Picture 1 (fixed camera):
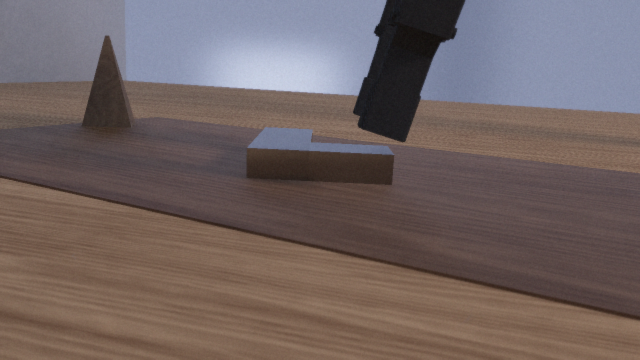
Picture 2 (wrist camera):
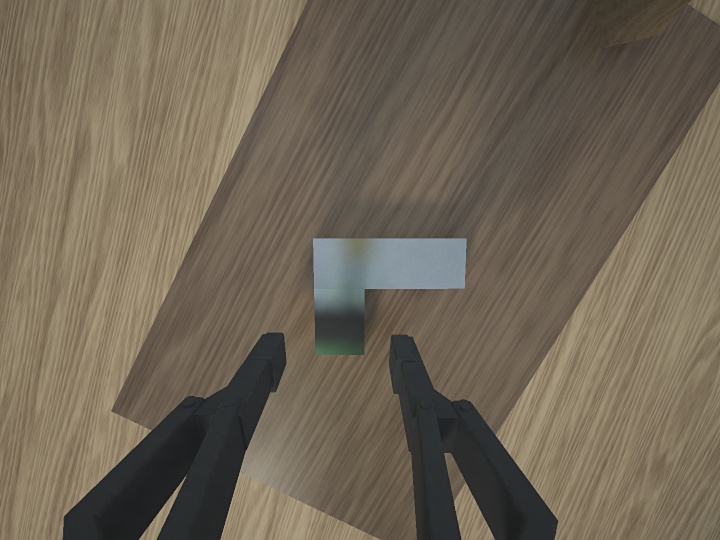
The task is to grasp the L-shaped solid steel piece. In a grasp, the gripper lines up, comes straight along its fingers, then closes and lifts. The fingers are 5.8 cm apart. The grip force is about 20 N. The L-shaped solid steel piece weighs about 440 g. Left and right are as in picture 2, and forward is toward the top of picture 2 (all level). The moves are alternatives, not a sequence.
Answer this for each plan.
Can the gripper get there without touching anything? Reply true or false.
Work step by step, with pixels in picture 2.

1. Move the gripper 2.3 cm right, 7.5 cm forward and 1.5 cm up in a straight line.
Path of the gripper's tip: (337, 349) to (382, 208)
Height above the table: 2.7 cm to 4.1 cm
Nothing is in the way.
Answer: true

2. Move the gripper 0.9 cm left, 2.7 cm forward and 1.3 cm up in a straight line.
Path of the gripper's tip: (337, 349) to (316, 308)
Height above the table: 2.7 cm to 4.0 cm
Nothing is in the way.
Answer: true
